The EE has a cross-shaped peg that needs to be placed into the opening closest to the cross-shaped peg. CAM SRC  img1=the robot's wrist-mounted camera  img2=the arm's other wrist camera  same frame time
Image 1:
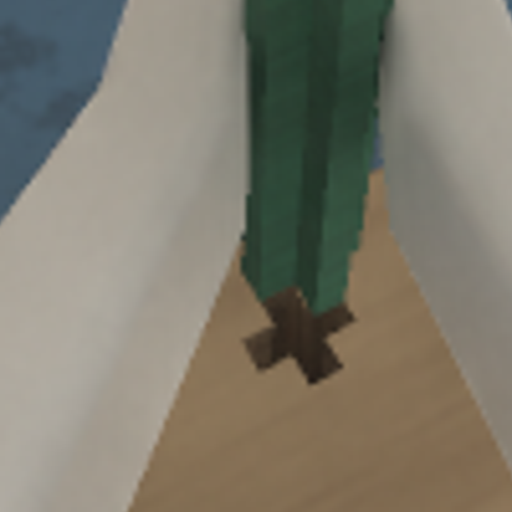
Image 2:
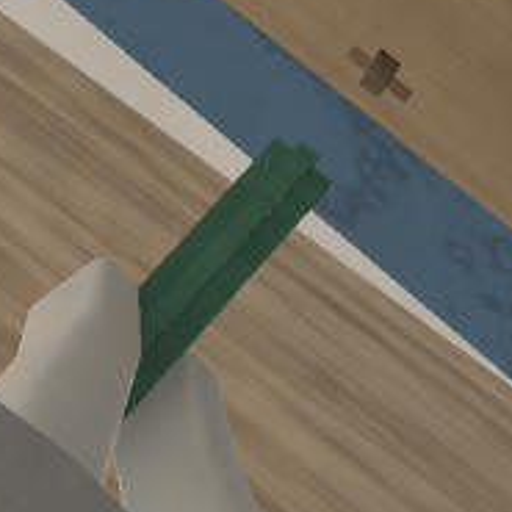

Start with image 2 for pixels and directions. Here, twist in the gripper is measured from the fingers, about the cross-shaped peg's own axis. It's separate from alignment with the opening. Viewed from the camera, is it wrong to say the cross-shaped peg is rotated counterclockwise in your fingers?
No

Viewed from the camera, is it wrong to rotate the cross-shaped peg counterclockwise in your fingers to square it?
Yes
